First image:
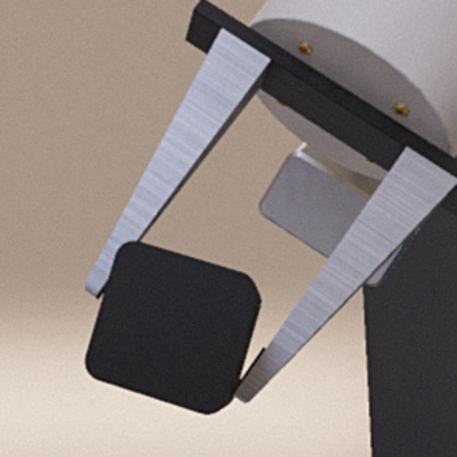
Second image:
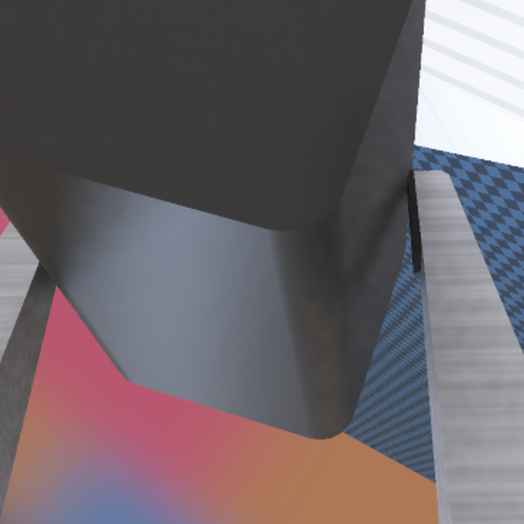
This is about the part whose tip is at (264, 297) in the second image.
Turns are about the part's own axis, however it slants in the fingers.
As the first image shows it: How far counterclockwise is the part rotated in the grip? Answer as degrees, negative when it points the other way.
18

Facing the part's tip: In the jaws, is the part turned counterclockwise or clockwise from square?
counterclockwise

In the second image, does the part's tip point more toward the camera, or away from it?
away

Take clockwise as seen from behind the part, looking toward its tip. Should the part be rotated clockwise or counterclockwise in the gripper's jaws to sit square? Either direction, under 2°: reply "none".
counterclockwise
